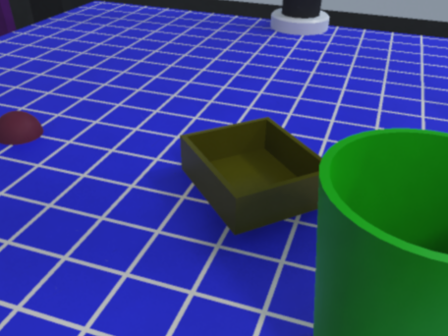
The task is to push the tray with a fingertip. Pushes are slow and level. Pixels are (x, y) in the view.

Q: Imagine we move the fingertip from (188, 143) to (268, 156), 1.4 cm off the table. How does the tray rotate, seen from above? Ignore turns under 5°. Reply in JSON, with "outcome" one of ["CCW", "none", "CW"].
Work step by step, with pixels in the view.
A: In the view, it goes mostly right.
The center of mass is at (253, 174).
The push's line passes above the center of mass.
Pushing right, above the center of mass, turns it clockwise.
Answer: {"outcome": "CW"}
